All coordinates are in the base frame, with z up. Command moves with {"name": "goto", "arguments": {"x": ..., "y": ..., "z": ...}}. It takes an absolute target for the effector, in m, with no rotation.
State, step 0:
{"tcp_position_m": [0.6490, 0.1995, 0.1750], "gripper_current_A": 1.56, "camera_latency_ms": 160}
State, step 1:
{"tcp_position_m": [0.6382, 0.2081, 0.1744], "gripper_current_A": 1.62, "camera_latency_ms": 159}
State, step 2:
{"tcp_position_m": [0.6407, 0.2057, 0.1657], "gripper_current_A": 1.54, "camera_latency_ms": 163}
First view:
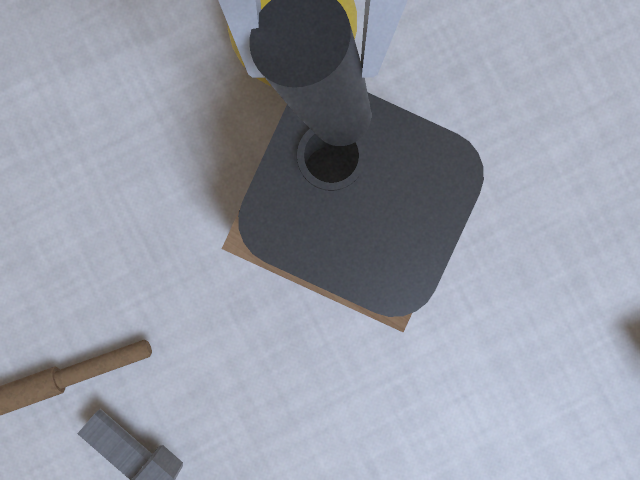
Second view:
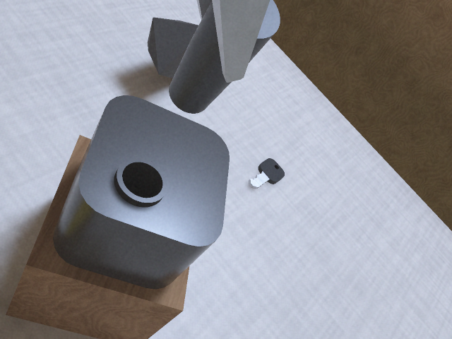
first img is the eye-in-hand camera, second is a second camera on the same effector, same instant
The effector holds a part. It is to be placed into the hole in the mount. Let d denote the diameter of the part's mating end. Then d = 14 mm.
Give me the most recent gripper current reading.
1.54 A
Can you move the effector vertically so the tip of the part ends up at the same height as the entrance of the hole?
{"name": "goto", "arguments": {"x": 0.6407, "y": 0.2057, "z": 0.1225}}
